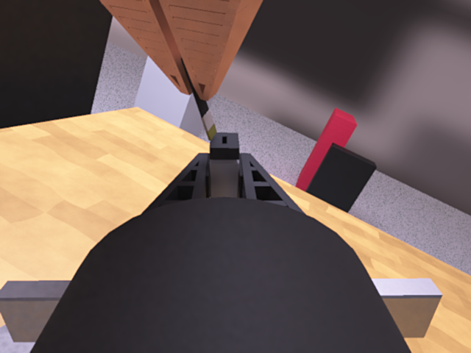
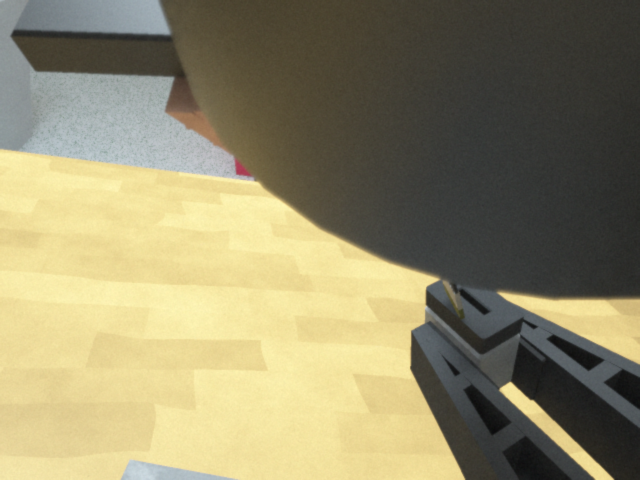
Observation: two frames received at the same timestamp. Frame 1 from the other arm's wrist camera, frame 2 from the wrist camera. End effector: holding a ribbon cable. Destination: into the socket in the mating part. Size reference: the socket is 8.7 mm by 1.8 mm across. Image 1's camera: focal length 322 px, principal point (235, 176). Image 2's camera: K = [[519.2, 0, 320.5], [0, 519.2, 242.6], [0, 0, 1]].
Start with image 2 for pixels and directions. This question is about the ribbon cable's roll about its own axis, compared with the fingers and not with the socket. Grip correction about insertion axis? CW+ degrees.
+21°
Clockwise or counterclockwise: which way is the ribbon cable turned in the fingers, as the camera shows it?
counterclockwise
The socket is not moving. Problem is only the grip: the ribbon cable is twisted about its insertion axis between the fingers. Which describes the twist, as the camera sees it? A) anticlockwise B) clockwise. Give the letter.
A
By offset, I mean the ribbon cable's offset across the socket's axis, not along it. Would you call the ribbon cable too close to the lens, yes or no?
Yes
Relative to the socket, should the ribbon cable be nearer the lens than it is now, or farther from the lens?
Farther
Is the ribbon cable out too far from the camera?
No
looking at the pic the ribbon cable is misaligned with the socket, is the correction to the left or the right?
to the right
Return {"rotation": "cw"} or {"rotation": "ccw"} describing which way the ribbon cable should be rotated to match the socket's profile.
{"rotation": "ccw"}
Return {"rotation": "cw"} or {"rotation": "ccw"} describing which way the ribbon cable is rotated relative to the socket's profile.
{"rotation": "cw"}
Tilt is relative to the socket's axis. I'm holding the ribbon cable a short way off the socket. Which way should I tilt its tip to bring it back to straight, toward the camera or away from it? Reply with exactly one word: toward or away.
toward
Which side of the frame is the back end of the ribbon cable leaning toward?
Left
